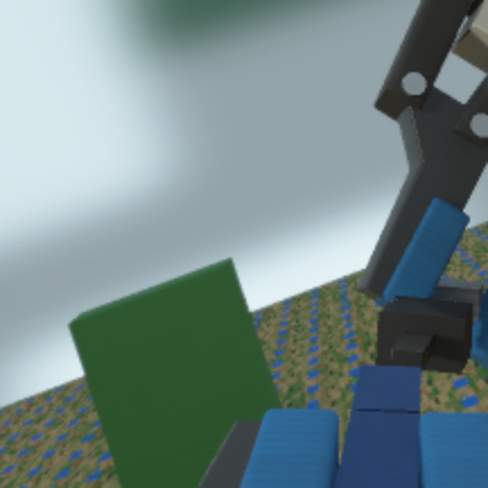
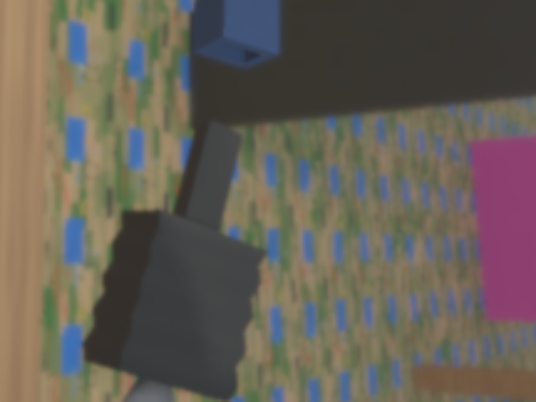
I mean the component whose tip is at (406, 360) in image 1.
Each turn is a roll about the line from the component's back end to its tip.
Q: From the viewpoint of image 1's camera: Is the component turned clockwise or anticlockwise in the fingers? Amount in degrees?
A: 29 degrees anticlockwise

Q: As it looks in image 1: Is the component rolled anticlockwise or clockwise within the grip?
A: anticlockwise

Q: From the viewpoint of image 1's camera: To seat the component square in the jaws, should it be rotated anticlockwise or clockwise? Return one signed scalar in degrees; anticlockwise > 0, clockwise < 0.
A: -29
